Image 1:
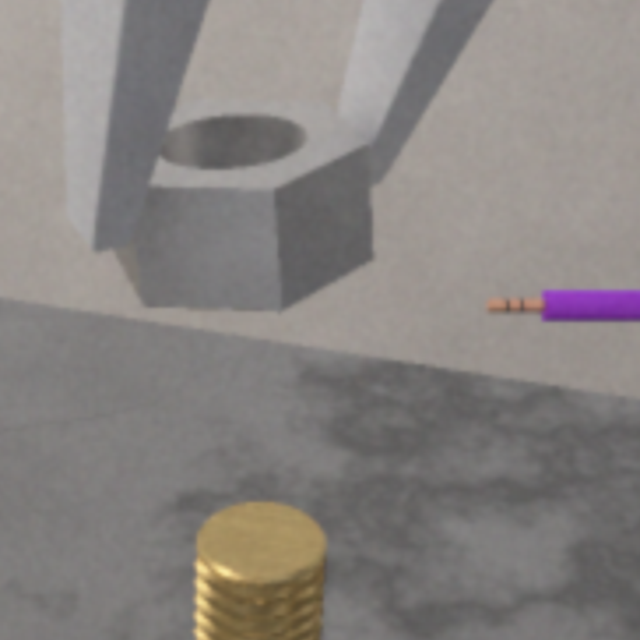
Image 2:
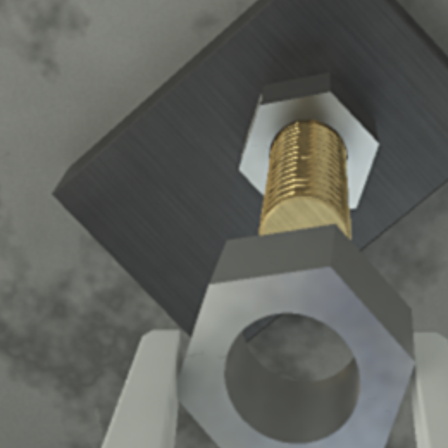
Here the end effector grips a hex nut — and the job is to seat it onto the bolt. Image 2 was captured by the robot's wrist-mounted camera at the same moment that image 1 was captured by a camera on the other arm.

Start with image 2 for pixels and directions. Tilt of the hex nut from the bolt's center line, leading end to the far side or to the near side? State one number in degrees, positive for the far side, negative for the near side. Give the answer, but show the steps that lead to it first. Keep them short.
Leading end at (301, 323)
10 mm back along its center line: (294, 362)
If it were straight, that would be at (299, 369)
The difference has a component of 5.7 px to the near side
At about 7.4 px/mm, that's 5.7 / 7.4 = 0.8 mm
Its tail end leans asin(0.8 / 10) = 5° that way, so its leading end points to the far side
So: 5

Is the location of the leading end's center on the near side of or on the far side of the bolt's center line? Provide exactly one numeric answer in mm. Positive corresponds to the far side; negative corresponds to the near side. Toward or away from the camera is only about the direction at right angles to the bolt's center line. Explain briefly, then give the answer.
Image 2: leading end at (301, 323), bolt at (304, 239)
Image 1: leading end at (241, 257), bolt at (261, 538)
Let g be the gap along the axis, d the offset away from image 2's camera, and s the offset to the right in image 2
s ≈ 0.0 mm
In image 2 it looks 10.6 mm out along the axis: 0.46 g + 0.89 d = 10.6
In image 1 it looks 30.4 mm out along the axis: 0.79 g - 0.5 d + 0.34 s = 30.4
Solving: g = 34.7 mm, d = -6.0 mm
So: -6.0

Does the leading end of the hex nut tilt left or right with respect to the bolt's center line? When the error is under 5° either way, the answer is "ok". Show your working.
Leading end at (301, 323)
10 mm back along its center line: (294, 362)
If it were straight, that would be at (299, 369)
The difference has a component of 5.2 px left
At about 8.17 px/mm, that's 5.2 / 8.17 = 0.6 mm
Its tail end leans asin(0.6 / 10) = 3° that way, so its leading end points right
So: ok
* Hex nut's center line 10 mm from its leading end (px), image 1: (234, 172)
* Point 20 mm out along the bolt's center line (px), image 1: (266, 394)
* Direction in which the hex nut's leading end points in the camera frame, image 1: [0.06, 0.89, 0.46]
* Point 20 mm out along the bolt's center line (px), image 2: (302, 303)
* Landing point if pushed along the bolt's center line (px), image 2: (306, 208)
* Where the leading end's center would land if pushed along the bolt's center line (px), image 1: (236, 513)

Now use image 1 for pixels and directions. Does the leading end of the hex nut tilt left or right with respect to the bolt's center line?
Right
